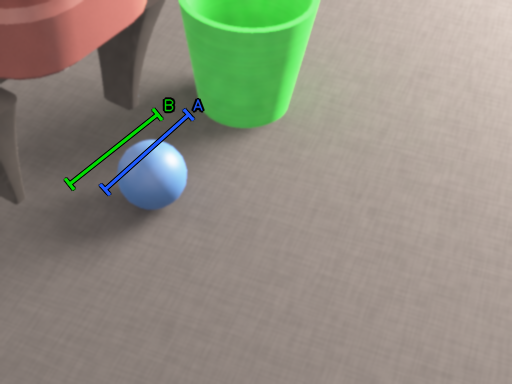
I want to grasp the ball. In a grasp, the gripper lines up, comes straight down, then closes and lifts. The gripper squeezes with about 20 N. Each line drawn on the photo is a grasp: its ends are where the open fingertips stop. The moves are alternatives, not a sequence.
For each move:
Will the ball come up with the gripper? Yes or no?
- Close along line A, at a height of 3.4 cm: No
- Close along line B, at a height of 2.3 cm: No
